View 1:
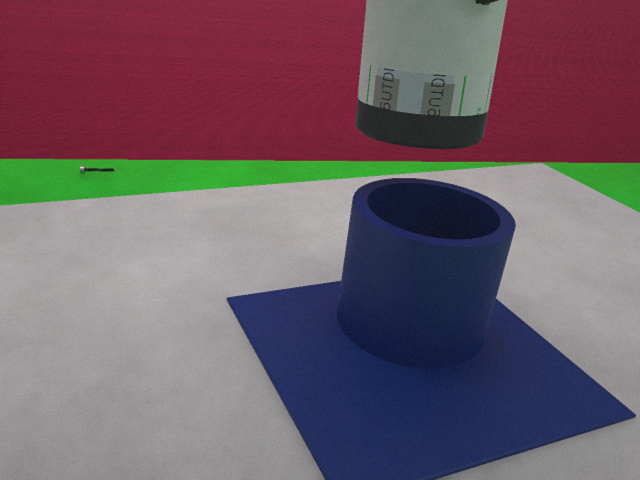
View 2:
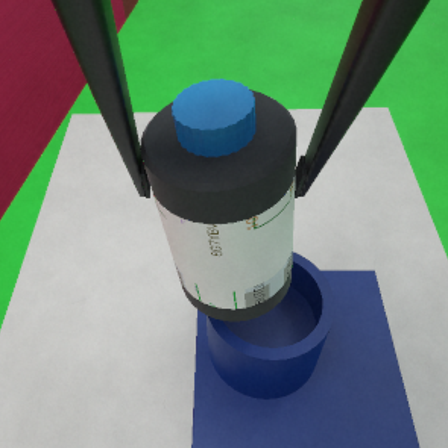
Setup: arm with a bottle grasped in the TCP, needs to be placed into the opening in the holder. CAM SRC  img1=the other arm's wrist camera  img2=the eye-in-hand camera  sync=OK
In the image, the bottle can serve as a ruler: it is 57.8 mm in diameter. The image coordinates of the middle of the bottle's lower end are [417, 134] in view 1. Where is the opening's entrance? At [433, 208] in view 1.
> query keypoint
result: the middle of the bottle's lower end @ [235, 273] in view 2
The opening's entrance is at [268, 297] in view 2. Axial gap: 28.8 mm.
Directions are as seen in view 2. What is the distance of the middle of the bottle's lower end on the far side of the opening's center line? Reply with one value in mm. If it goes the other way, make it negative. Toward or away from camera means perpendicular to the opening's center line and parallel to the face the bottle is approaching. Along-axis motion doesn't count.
-3.9
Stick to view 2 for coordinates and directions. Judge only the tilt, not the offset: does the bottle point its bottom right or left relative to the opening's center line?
right
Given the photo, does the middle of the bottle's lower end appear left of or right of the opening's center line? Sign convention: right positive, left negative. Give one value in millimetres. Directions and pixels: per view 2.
-19.2
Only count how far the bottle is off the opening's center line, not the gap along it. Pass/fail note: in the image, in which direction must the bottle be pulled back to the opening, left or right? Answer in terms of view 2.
Right
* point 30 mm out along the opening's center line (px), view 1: [445, 145]
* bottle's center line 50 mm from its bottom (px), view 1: [433, 18]
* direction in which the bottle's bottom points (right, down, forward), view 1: [-0.06, 0.92, 0.38]
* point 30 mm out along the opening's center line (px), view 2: [272, 269]
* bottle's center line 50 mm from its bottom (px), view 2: [227, 211]
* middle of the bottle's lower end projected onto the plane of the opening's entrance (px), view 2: [234, 300]
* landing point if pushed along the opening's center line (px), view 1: [407, 192]
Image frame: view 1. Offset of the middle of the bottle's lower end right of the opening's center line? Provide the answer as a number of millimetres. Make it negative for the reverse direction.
-13.1
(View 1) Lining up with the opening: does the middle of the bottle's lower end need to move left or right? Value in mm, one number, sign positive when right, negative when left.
13.1
